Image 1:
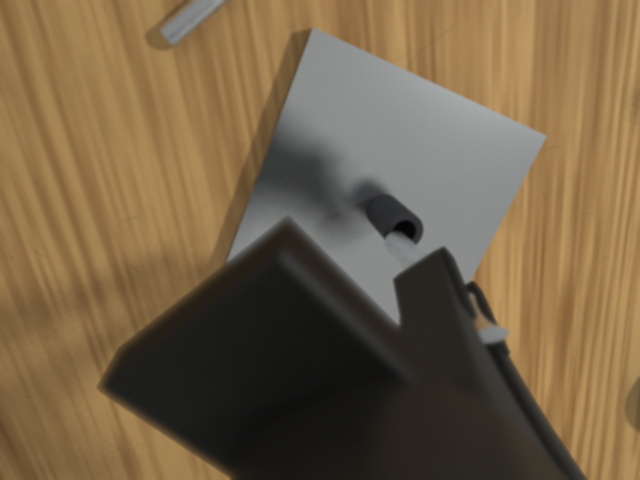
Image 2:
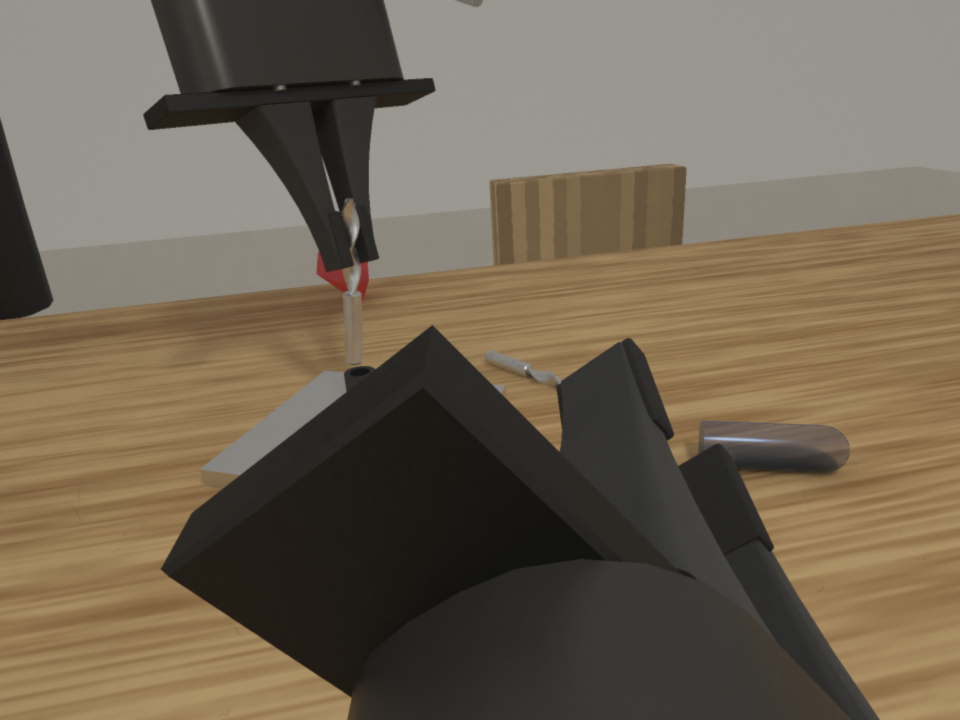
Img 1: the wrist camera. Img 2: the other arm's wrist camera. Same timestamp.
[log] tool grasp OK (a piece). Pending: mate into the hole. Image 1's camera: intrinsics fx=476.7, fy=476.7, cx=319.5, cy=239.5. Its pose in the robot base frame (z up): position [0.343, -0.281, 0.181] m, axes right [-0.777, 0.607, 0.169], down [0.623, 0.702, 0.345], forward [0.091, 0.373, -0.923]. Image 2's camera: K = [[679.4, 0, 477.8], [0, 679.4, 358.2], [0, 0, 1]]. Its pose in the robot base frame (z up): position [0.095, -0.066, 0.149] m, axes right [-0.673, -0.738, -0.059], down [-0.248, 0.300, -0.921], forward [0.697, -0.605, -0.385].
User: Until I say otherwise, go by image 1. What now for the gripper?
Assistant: Tilt the piece's rear end 3° right and 5° down in the image, pivoting on its leading end. Shift the piece 4.2 mm right and 2.3 mm up in the image. Then push it straight in.
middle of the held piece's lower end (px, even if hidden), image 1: (394, 242)
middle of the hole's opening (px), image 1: (404, 232)
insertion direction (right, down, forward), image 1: [-0.17, -0.35, 0.92]
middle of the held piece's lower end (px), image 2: (354, 362)
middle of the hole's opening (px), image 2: (359, 372)
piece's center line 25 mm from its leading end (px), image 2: (352, 307)
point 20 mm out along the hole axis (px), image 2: (353, 328)
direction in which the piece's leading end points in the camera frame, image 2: [-0.03, 0.94, 0.33]
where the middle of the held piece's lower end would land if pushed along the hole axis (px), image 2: (355, 368)
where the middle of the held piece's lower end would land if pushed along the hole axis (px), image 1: (392, 239)
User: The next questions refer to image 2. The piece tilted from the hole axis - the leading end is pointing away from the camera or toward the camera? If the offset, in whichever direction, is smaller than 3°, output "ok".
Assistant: ok
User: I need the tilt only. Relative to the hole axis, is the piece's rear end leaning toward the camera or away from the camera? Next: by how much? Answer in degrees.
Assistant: 2° away
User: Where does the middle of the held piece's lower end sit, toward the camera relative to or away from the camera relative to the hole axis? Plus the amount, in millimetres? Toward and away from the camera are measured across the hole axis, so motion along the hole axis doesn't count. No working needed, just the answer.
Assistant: 4.5 mm away
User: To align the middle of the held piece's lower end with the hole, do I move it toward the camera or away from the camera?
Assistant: toward
